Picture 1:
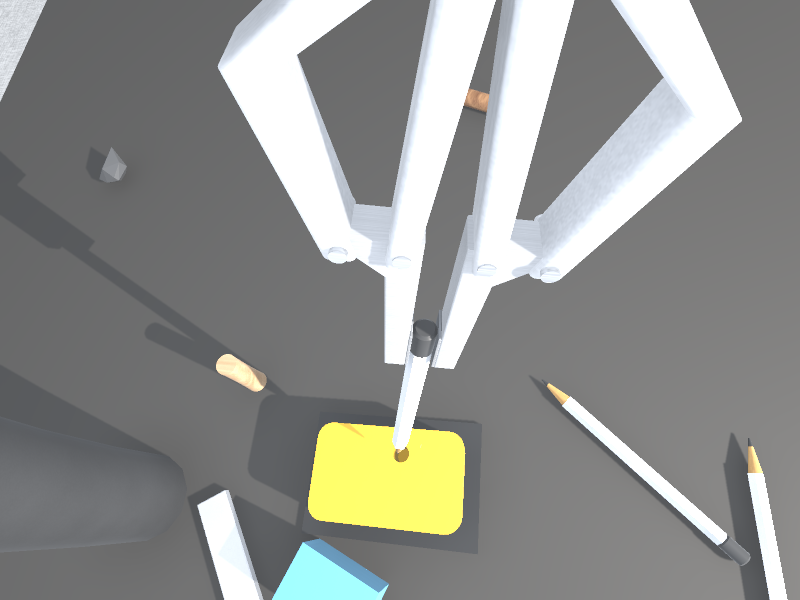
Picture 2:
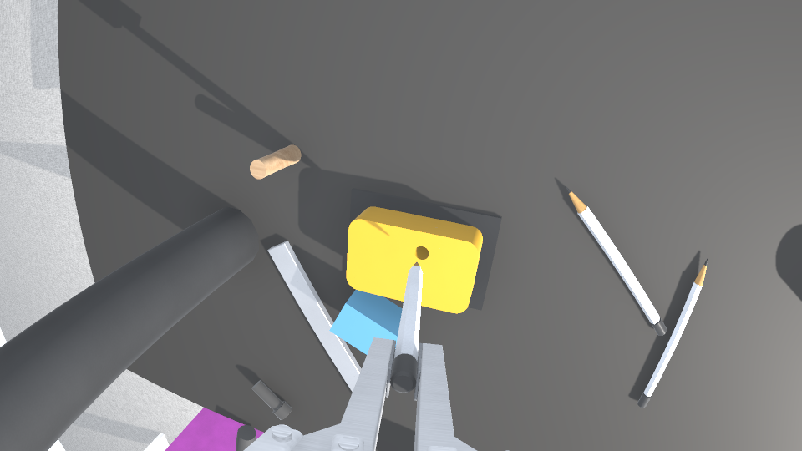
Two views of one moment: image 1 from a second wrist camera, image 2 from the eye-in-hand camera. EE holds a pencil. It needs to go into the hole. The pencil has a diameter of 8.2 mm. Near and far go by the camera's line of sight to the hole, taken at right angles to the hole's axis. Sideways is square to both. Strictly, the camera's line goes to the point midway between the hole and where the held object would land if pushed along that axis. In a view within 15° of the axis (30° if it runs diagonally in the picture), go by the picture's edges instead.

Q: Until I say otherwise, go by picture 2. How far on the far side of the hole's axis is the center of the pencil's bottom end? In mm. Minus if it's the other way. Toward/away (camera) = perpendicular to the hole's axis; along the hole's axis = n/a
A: 1
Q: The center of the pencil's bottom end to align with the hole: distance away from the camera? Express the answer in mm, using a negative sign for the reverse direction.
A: -1
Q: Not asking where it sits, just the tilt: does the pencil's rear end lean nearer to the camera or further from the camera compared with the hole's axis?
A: nearer
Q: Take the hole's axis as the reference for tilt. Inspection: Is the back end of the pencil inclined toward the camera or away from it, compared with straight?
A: The back end is inclined 15° toward the camera.
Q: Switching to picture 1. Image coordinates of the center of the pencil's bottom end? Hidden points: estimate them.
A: (397, 453)
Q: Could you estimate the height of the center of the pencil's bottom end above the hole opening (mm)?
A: 12 mm
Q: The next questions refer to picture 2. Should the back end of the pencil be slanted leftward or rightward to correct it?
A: It should be slanted leftward.
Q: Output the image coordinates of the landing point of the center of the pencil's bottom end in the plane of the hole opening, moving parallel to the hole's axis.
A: (421, 254)
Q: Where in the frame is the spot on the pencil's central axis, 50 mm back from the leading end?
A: (413, 290)
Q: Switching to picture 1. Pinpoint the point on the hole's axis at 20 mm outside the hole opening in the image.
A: (395, 450)
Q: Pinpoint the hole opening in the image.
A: (400, 453)
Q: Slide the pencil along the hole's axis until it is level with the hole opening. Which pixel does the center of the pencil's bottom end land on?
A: (400, 455)
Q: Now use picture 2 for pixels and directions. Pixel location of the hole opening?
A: (421, 253)
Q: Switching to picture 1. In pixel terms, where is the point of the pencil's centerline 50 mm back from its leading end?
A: (404, 421)
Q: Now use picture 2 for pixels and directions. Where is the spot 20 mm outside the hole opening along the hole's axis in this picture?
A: (413, 267)
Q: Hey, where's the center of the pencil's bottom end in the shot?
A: (416, 262)
